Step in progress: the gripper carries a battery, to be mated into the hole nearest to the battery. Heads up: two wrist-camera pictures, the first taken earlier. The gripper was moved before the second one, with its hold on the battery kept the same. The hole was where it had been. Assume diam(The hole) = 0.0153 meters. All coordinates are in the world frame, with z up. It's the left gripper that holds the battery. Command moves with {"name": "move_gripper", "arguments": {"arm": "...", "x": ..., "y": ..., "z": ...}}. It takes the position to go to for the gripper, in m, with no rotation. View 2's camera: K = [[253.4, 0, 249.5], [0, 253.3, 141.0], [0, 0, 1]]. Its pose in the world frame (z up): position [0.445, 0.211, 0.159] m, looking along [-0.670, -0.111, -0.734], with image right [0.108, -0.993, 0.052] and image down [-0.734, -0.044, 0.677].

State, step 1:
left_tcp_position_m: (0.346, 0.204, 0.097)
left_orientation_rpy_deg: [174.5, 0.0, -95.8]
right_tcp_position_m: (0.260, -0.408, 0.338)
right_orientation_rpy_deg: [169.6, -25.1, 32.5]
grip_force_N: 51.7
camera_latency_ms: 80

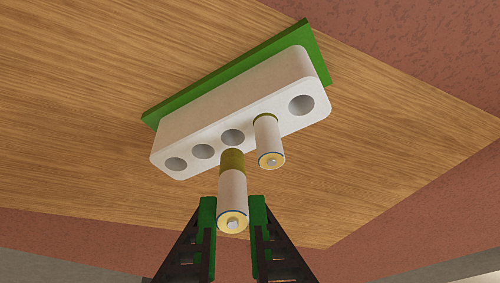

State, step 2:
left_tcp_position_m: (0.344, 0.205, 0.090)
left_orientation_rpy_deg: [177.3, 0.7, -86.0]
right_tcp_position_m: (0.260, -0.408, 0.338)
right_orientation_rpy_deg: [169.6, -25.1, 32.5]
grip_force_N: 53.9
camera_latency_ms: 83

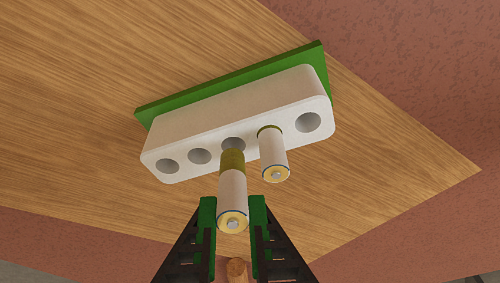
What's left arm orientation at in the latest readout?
[177.3, 0.7, -86.0]
